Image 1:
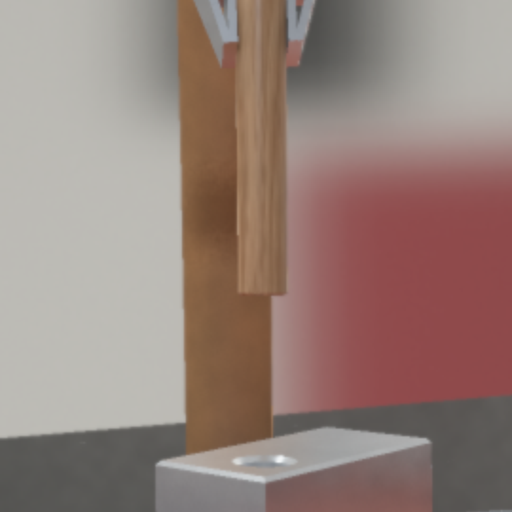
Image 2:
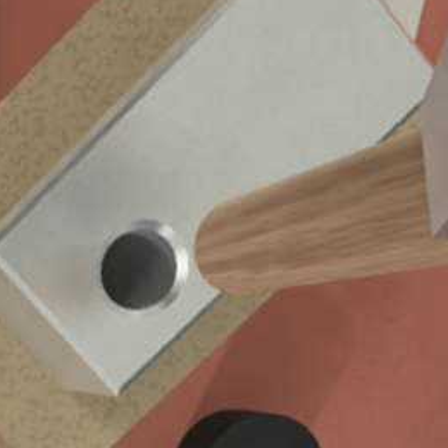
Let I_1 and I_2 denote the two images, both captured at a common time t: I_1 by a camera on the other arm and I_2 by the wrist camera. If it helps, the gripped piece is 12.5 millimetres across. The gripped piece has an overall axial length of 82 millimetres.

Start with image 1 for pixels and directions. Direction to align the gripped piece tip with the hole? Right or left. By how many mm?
0.0 mm
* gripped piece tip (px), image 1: (262, 295)
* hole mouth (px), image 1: (264, 461)
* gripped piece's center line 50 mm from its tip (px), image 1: (261, 94)
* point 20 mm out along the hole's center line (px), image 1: (263, 383)
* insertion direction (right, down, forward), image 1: [0.02, 1.00, 0.07]
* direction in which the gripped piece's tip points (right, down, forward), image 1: [0.02, 1.00, 0.07]
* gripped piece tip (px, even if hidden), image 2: (237, 245)
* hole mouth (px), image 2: (141, 269)
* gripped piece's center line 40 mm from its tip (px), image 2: (405, 203)
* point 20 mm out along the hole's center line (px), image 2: (180, 259)
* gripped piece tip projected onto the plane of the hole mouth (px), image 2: (141, 270)
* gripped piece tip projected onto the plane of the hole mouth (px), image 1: (264, 461)

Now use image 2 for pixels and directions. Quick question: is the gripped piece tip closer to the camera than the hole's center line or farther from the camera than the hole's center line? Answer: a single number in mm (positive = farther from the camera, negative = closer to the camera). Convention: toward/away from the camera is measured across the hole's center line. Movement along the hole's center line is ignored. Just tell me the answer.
-0.1
